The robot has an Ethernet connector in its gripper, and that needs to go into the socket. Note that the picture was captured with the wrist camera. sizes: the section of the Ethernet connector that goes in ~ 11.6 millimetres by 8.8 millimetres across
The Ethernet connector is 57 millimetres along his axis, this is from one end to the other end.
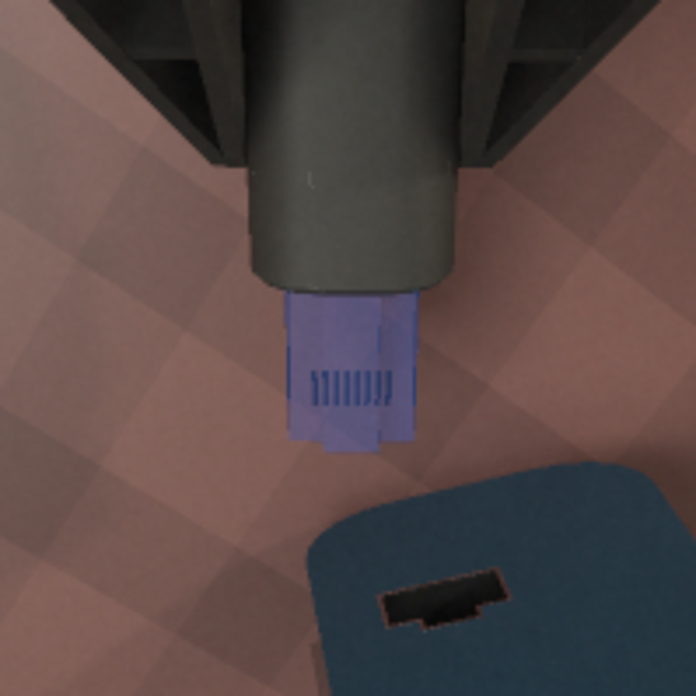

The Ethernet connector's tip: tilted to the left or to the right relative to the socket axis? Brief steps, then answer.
Tip at [351, 426]
30 mm back along its center line: [352, 87]
If it were straight, that would be at [280, 85]
The difference has a component of 70.7 px to the right
At about 12.14 px/mm, that's 70.7 / 12.14 = 5.8 mm
Its back end leans asin(5.8 / 30) = 11° that way, so its tip points to the left
Answer: Left

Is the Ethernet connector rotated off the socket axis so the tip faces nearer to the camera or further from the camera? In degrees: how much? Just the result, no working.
7° further

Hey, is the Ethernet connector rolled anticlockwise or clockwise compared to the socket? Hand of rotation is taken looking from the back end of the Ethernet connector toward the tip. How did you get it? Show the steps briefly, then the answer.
Across its tip, its midline runs from [289, 426] to [413, 426]
Matched to the socket, that would run from [289, 429] to [412, 423]
So it's rolled about 7° clockwise
Answer: Clockwise
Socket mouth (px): [443, 597]
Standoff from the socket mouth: 19.3 mm
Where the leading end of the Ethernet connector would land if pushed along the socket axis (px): [389, 608]
